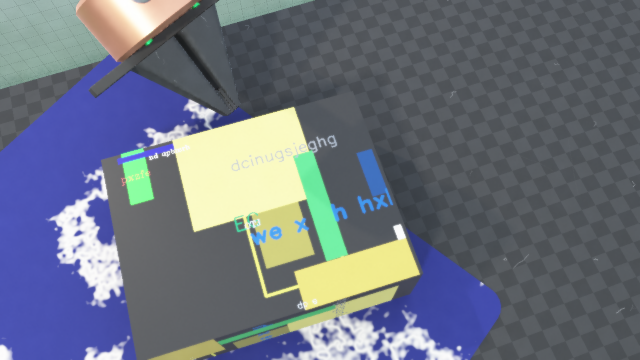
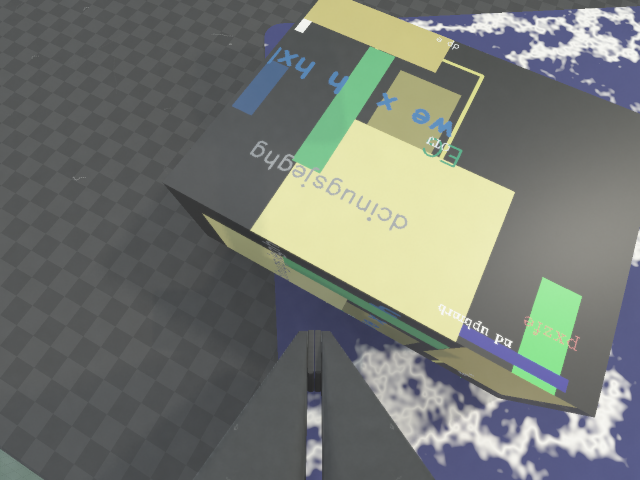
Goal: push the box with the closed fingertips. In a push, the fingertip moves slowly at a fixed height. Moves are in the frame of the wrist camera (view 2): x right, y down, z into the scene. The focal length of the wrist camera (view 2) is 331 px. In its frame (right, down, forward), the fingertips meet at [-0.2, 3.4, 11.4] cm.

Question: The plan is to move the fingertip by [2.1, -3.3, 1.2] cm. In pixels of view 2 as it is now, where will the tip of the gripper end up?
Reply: [370, 243]

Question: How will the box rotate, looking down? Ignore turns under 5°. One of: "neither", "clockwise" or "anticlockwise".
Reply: neither

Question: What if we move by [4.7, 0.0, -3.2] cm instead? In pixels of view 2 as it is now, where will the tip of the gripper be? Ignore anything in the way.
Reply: [503, 378]

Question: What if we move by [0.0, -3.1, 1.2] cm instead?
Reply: [315, 248]
